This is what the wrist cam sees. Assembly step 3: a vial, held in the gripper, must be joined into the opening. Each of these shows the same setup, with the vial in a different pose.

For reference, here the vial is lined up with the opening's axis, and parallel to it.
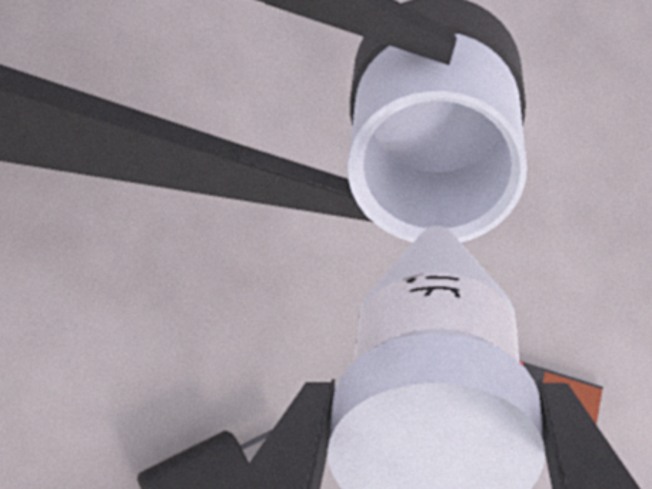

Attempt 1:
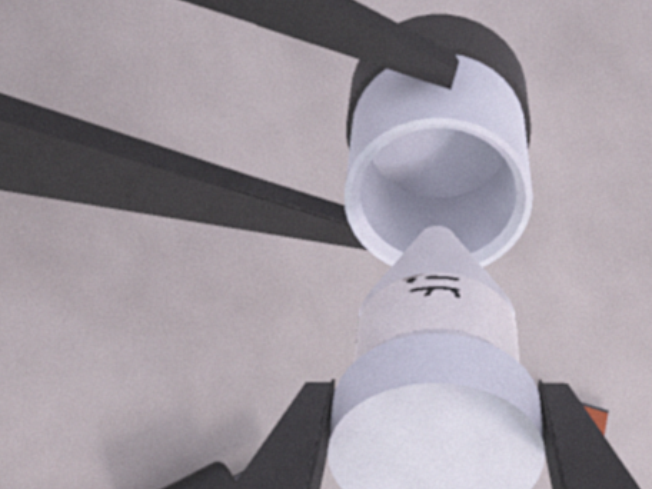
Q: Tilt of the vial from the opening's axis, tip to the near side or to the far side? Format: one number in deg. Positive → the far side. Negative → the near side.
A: 0
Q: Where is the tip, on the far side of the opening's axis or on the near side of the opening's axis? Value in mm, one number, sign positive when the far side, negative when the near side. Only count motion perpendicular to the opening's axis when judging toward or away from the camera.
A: 1.8
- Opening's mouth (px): [438, 202]
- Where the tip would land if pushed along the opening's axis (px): [437, 209]

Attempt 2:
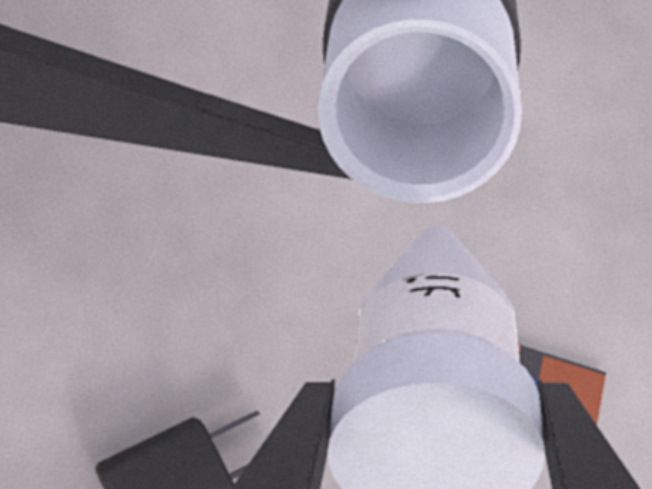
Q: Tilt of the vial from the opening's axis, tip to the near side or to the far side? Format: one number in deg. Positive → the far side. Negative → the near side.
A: 0
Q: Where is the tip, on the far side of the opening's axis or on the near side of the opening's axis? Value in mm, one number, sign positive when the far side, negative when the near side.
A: 21.9
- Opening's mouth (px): [419, 117]
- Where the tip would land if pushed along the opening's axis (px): [437, 213]

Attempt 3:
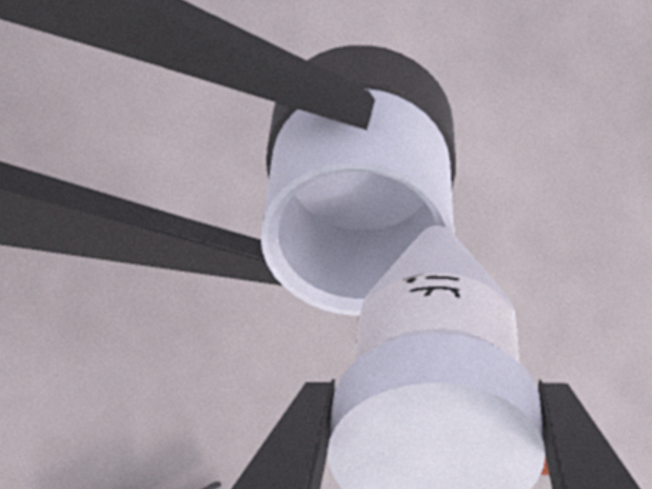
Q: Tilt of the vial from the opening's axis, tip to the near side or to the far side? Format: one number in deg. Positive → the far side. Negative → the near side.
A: 2
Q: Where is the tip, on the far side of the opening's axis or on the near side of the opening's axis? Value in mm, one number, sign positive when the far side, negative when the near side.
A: -1.7
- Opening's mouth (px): [358, 244]
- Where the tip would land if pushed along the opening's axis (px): [436, 238]

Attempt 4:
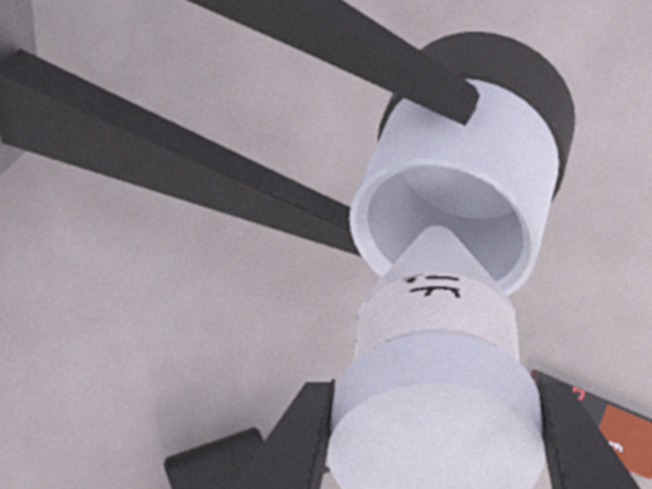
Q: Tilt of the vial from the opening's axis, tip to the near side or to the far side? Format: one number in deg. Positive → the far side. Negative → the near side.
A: 9
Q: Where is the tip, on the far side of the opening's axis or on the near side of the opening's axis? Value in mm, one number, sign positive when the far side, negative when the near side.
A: -0.4
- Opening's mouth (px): [442, 237]
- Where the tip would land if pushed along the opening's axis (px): [438, 235]

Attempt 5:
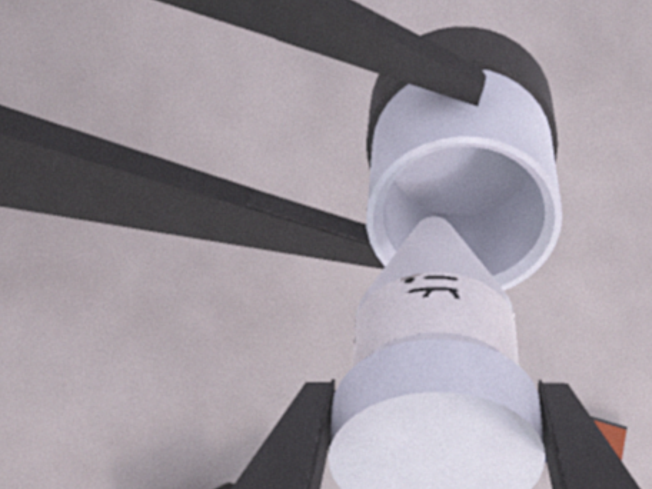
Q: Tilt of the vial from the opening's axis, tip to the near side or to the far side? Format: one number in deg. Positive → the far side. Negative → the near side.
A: -3
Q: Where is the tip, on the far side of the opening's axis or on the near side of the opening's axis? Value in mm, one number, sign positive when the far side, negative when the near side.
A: 0.7
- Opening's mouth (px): [463, 223]
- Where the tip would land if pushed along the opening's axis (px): [433, 226]
